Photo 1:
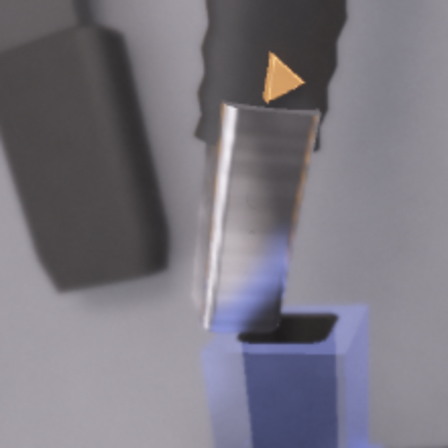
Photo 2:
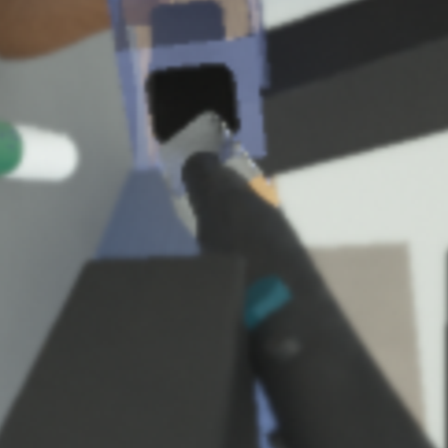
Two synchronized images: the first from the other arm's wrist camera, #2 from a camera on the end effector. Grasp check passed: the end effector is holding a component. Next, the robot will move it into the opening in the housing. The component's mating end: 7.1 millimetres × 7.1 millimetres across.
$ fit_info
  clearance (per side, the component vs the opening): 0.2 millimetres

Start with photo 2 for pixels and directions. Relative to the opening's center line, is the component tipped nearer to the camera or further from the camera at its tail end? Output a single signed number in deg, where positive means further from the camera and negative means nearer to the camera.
-17
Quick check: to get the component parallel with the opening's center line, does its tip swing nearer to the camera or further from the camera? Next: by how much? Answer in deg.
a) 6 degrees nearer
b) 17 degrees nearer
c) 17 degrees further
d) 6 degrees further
b
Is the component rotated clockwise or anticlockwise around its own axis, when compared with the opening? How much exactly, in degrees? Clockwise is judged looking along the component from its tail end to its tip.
anticlockwise, 30 degrees
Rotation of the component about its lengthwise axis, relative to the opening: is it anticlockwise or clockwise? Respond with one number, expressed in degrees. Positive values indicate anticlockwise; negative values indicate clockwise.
30
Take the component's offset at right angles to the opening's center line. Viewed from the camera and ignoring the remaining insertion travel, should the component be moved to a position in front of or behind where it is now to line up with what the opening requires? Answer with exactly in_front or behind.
in_front
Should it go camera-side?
Yes.
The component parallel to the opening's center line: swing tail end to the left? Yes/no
yes
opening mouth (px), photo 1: [288, 327]
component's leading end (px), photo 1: [233, 312]
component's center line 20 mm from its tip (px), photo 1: [270, 57]
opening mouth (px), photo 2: [193, 105]
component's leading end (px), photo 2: [204, 159]
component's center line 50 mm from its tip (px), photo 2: [318, 375]
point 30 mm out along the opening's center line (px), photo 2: [204, 307]
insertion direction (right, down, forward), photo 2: [-0.07, -0.61, 0.79]
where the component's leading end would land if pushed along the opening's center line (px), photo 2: [203, 151]
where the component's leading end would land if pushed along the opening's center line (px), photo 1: [235, 328]
